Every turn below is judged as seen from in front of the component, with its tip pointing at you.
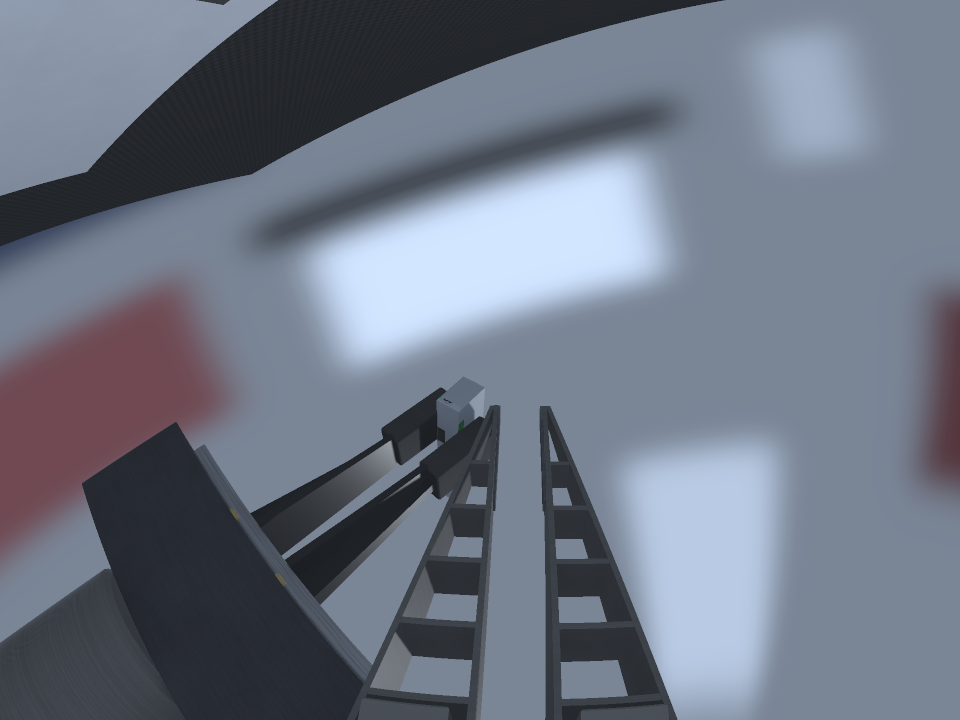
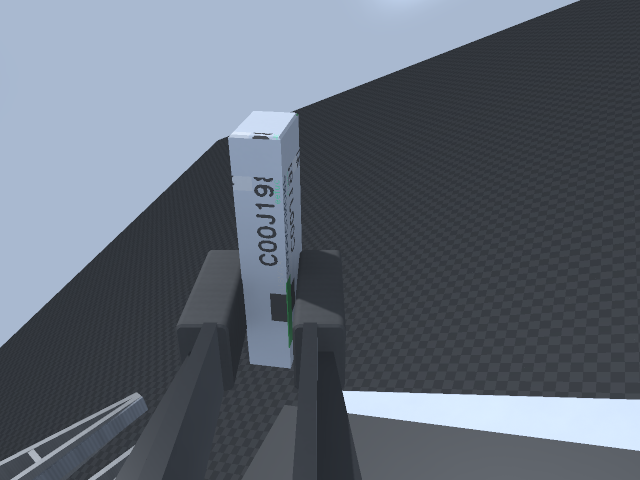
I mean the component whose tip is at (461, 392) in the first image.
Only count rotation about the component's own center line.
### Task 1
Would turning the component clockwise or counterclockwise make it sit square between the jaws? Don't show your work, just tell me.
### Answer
clockwise

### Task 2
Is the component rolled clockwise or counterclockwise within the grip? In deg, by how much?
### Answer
counterclockwise, 9.0 deg
